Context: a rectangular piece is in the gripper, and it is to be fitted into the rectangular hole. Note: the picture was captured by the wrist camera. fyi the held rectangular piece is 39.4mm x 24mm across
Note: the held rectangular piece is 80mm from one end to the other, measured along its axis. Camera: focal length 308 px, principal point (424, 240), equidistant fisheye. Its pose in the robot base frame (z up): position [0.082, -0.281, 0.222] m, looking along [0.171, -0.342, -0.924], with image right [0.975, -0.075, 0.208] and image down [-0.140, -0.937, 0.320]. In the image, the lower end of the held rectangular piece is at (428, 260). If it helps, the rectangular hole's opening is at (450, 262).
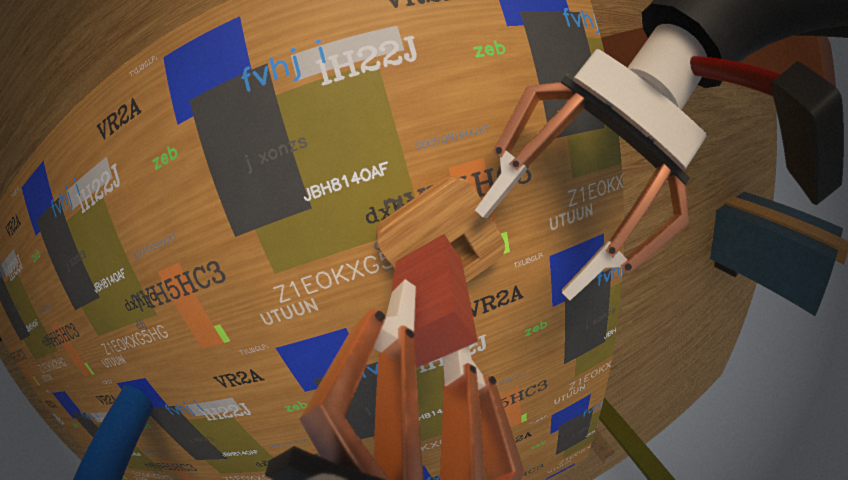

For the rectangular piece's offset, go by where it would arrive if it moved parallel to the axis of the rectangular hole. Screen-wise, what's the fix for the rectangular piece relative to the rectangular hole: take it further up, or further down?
Take it further down on the screen.
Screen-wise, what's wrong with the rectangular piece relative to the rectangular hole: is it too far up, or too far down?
It's too far up on the screen.
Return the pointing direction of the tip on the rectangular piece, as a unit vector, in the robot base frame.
[0.22, 0.12, -0.97]
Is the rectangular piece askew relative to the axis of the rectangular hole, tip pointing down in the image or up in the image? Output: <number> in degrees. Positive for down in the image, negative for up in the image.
-8
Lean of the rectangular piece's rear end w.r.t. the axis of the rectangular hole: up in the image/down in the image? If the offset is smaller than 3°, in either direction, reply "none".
Down
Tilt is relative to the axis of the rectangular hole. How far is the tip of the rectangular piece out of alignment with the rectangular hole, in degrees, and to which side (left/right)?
12 degrees, right
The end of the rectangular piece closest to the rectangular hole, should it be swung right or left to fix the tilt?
It should be swung left.
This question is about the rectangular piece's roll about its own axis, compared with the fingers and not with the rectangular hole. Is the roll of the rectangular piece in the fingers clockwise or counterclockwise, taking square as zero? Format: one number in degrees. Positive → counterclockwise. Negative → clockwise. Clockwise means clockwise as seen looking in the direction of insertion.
-17
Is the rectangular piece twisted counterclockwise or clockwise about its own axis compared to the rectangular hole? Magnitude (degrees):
0°
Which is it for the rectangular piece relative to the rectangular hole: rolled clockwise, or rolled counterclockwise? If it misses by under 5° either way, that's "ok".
ok
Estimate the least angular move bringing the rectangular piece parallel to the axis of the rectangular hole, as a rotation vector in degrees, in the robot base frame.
[-7, 12, 0]
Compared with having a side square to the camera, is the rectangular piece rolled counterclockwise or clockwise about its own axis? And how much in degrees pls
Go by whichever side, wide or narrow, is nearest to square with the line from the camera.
Counterclockwise, 31°
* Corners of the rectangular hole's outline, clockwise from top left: (419, 265), (463, 234), (478, 258), (436, 288)
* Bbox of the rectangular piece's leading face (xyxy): [395, 233, 461, 284]
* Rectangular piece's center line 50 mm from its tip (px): (430, 305)
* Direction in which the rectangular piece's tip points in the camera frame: [0.00, -0.45, 0.89]
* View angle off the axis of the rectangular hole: 29°
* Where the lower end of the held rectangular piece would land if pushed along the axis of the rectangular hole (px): (425, 254)
